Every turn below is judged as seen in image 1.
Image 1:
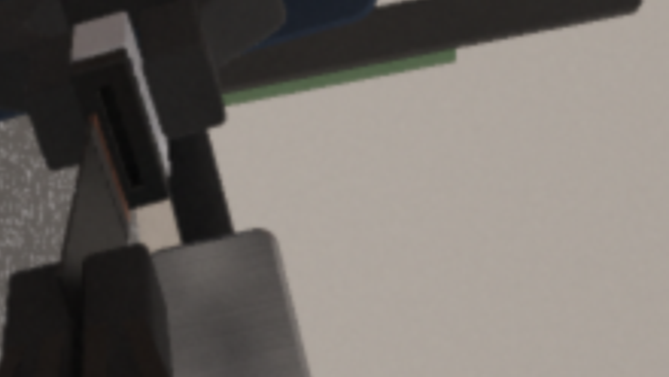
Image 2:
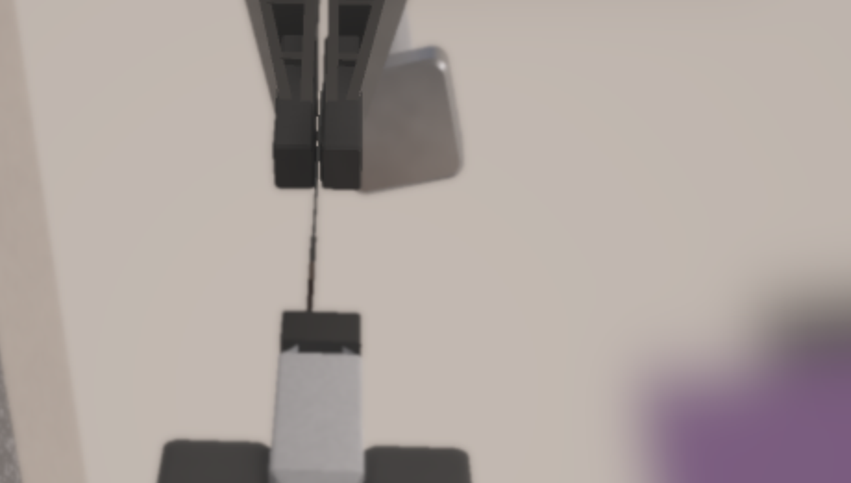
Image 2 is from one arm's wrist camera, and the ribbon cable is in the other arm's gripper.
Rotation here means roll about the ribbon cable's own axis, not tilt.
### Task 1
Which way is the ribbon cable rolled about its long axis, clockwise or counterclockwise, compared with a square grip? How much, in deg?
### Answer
counterclockwise, 4°
